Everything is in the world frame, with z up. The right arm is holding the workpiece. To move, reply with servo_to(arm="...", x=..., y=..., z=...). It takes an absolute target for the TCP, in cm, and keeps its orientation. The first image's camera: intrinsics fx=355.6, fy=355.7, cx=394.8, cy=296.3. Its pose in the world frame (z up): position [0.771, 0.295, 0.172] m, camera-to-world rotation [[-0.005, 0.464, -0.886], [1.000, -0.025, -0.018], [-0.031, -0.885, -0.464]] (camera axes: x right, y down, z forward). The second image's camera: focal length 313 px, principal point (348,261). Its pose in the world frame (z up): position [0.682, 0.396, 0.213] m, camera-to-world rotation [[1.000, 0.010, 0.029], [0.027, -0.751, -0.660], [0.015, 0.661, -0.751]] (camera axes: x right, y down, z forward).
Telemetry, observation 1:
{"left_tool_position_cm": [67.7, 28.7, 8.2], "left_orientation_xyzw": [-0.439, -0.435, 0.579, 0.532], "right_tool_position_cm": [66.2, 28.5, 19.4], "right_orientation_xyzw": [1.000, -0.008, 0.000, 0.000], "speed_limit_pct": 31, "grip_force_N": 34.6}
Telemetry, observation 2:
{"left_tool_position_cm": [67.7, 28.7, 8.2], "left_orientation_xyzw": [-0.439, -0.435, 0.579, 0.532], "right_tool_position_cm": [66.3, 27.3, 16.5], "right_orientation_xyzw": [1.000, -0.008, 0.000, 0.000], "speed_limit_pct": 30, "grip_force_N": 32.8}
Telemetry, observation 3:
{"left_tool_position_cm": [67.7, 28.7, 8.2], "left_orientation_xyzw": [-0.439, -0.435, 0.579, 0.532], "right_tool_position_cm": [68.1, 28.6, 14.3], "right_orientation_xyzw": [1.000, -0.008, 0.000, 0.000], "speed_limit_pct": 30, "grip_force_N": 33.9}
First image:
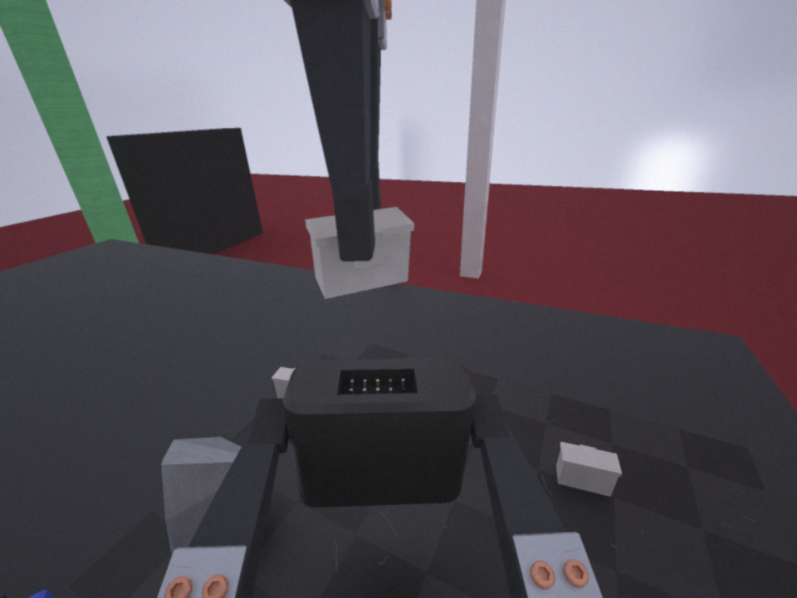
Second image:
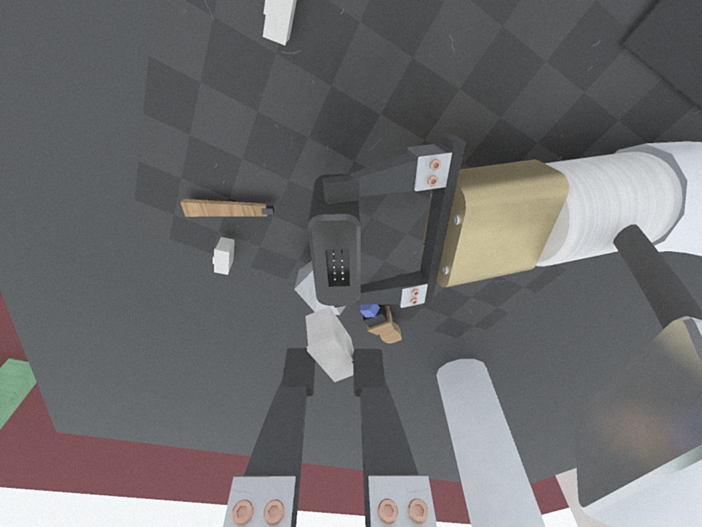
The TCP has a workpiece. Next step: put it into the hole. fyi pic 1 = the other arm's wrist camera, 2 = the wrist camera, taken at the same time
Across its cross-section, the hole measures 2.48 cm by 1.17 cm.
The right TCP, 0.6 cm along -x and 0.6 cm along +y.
servo_to(arm="right", x=67.5, y=29.2, z=14.3)

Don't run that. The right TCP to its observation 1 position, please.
servo_to(arm="right", x=66.2, y=28.5, z=19.4)

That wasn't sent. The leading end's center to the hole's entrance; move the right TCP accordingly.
servo_to(arm="right", x=68.5, y=28.9, z=10.9)
